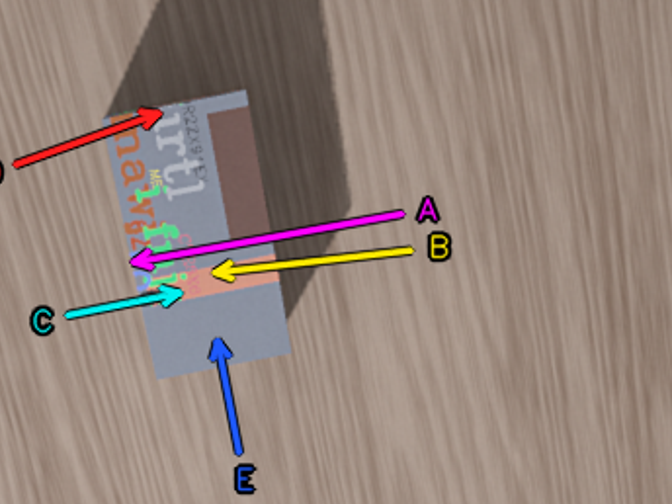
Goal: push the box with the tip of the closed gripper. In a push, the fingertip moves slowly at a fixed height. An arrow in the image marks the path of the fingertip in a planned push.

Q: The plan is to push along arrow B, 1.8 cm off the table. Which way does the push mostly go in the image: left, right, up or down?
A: left

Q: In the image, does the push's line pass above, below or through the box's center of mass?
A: Below it

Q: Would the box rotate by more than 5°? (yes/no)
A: yes
